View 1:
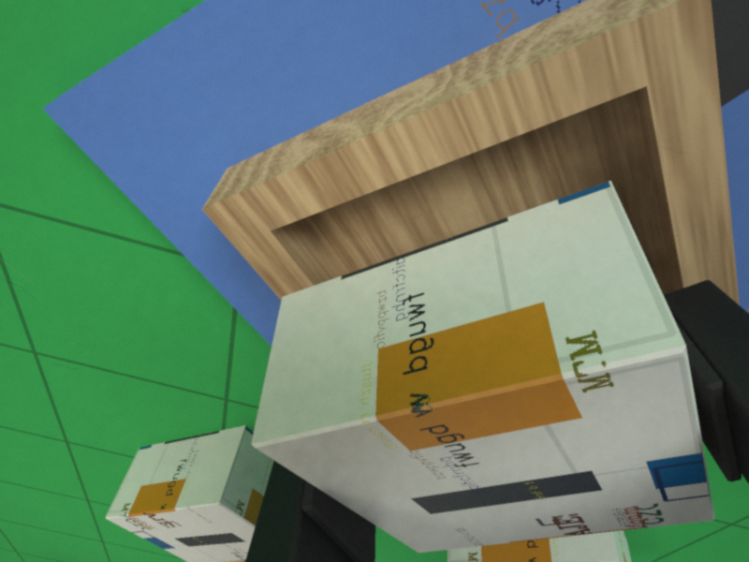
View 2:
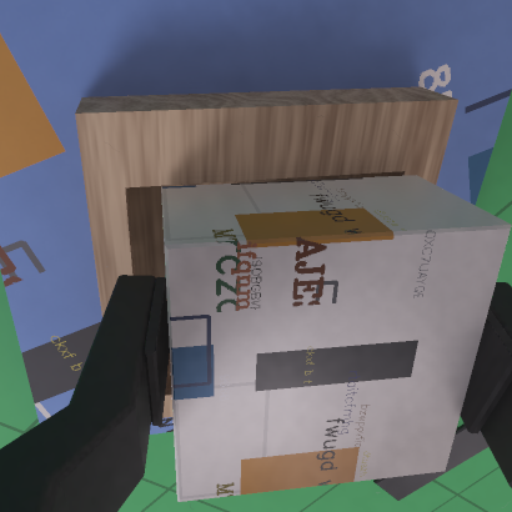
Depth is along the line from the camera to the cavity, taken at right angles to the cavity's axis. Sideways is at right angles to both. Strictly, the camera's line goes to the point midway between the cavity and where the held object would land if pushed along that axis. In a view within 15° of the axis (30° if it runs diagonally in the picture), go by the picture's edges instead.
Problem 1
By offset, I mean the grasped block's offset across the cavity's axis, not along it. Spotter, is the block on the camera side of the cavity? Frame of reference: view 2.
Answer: Yes
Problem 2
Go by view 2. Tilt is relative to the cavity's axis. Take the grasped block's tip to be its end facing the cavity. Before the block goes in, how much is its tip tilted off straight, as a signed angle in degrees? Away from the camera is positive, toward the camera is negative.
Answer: +6°
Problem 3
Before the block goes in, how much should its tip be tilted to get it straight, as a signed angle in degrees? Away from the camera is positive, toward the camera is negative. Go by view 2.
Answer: -6°
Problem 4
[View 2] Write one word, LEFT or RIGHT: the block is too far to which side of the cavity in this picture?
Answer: RIGHT
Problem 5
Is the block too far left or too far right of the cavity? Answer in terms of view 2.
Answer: right
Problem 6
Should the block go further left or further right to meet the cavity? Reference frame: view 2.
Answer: left
